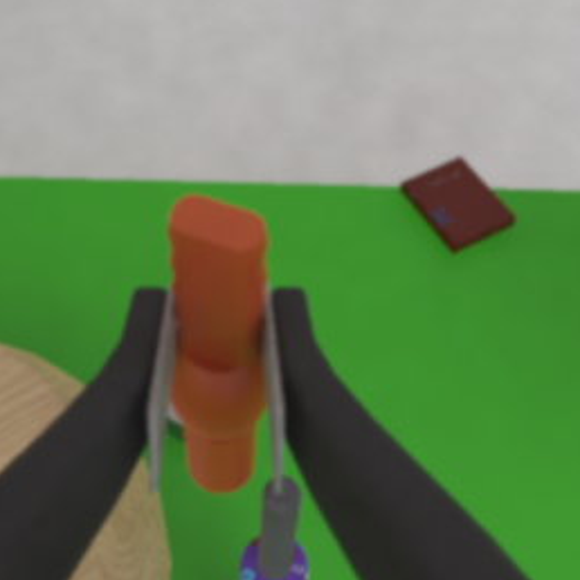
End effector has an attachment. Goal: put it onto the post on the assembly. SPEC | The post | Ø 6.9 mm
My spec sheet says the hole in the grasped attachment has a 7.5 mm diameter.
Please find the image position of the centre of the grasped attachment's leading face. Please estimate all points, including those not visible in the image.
(221, 461)

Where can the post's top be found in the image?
(282, 492)

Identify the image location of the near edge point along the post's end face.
(282, 505)

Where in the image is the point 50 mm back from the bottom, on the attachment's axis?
(218, 310)

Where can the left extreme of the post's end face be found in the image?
(269, 491)

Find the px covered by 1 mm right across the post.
5.8

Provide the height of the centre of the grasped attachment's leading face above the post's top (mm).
0.1 mm

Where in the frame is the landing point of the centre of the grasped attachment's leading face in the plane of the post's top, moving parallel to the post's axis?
(221, 461)

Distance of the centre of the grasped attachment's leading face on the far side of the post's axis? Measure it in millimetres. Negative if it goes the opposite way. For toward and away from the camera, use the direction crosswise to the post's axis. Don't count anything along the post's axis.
4.9

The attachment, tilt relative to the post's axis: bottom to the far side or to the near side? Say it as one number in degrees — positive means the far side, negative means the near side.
0
